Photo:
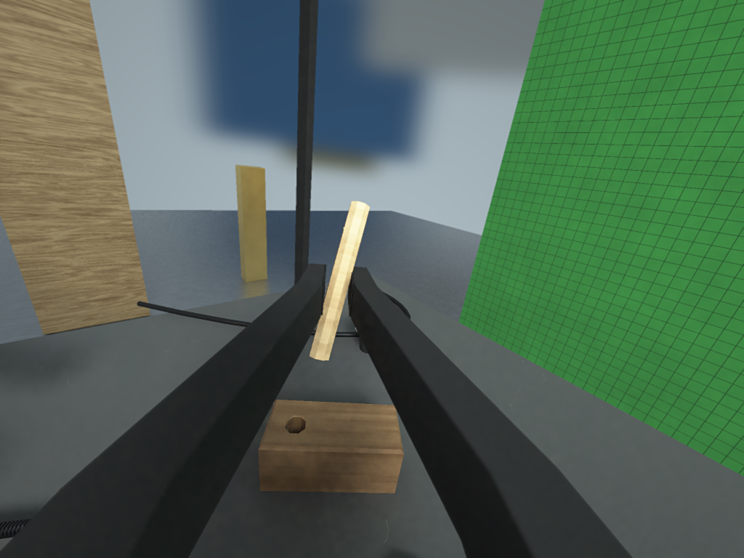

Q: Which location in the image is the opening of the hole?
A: [296, 424]

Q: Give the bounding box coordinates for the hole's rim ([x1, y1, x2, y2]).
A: [285, 416, 306, 432]

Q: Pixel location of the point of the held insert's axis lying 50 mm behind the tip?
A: [352, 233]

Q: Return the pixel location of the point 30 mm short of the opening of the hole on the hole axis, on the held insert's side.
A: [297, 371]

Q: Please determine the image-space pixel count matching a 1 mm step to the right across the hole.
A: 2.3

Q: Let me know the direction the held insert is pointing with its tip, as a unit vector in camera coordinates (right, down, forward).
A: [-0.25, 0.96, -0.07]

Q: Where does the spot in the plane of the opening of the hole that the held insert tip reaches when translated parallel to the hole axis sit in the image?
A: [314, 435]

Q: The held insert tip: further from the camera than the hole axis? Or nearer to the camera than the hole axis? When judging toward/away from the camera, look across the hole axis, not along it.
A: Nearer

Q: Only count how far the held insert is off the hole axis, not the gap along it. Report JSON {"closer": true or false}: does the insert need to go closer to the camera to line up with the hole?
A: {"closer": false}

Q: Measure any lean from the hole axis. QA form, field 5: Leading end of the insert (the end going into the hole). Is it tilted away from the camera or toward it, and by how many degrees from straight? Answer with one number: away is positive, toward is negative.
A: -23°

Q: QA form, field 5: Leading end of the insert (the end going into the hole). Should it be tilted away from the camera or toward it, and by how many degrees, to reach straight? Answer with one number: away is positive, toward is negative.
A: 23°

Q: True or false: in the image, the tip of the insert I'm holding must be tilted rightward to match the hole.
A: True

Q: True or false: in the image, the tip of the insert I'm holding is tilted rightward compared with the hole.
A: False
